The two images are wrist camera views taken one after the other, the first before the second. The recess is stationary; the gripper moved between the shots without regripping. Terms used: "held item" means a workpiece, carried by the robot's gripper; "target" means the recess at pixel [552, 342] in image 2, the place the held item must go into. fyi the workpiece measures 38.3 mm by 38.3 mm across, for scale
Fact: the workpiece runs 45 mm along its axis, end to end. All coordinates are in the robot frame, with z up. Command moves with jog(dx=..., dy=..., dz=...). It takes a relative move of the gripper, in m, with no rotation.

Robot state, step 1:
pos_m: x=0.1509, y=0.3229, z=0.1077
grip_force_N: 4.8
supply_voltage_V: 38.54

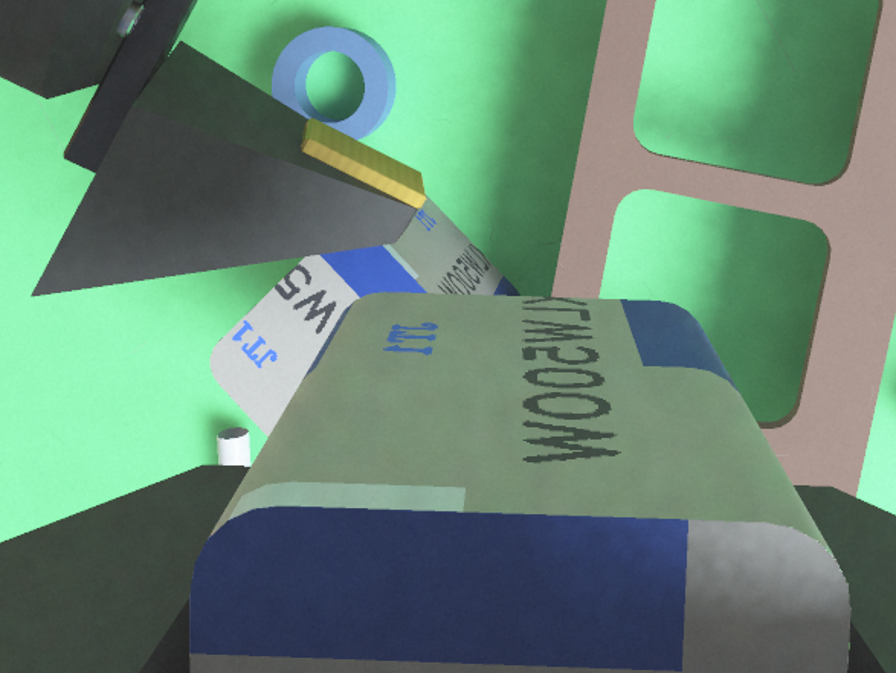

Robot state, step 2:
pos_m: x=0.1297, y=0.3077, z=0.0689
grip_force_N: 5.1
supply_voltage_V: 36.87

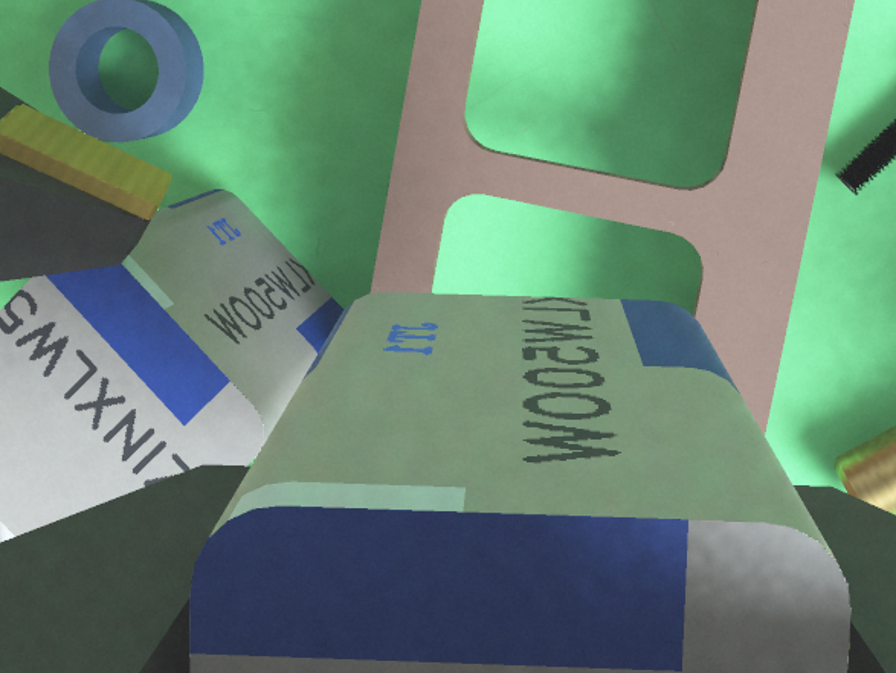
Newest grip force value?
5.1 N

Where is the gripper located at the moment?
x=0.1297, y=0.3077, z=0.0689
